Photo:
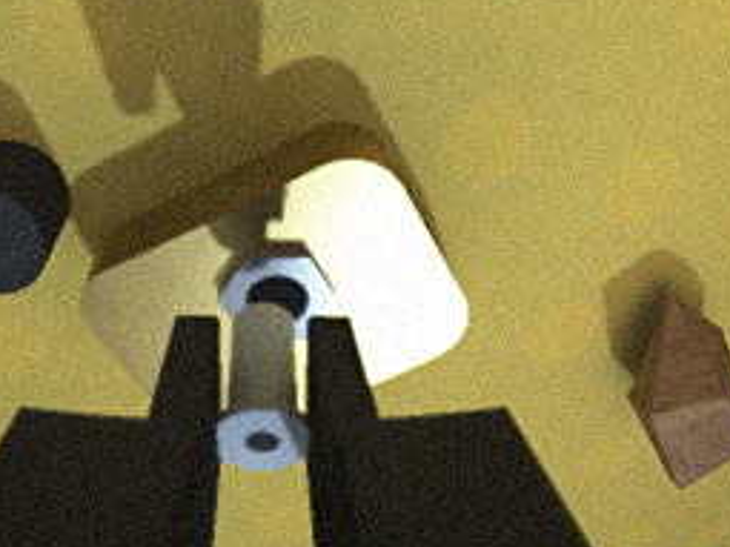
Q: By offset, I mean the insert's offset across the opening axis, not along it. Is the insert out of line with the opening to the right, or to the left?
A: left

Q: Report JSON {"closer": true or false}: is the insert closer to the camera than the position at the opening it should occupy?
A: {"closer": true}

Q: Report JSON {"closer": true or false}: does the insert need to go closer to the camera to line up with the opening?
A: {"closer": false}

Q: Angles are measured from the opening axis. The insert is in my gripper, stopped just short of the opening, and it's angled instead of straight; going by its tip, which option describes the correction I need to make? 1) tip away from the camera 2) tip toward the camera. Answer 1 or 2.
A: 1

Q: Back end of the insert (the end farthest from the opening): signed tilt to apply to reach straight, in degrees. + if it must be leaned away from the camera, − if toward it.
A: -3°
